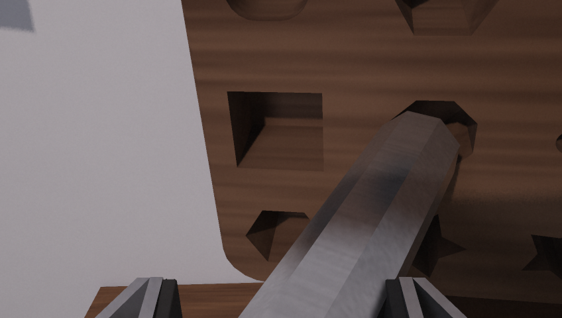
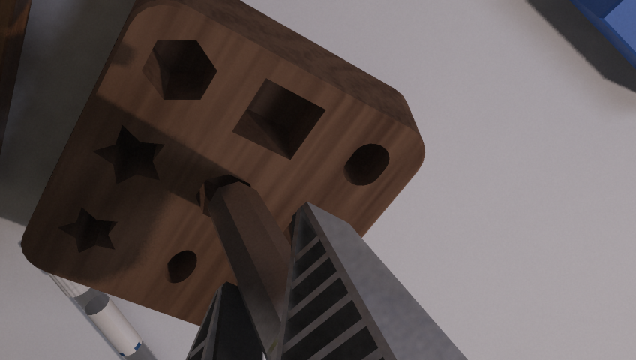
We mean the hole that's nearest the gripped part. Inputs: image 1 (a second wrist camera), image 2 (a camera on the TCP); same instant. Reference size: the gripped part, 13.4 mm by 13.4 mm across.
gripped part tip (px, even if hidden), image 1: (418, 147)
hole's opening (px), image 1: (431, 137)
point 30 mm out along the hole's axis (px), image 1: (444, 258)
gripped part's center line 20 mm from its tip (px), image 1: (379, 212)
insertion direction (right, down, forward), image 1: [0.15, -0.58, 0.80]
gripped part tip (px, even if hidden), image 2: (234, 206)
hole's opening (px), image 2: (226, 199)
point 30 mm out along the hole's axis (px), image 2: (221, 275)
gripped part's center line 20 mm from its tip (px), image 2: (250, 238)
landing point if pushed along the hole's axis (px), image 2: (235, 194)
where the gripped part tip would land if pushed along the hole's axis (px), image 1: (417, 130)

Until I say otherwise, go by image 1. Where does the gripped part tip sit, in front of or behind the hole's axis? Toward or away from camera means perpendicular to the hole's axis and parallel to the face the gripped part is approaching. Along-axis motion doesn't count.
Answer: in front

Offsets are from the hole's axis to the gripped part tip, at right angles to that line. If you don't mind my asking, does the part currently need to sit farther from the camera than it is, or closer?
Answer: farther

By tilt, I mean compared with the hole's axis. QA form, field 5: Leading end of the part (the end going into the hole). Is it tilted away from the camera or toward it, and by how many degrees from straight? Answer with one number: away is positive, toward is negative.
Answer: 7°

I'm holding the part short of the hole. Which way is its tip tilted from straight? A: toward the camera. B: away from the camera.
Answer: B

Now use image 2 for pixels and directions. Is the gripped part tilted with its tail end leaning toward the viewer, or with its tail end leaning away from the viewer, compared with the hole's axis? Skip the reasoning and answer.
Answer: toward

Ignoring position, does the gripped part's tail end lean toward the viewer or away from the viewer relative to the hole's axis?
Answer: toward
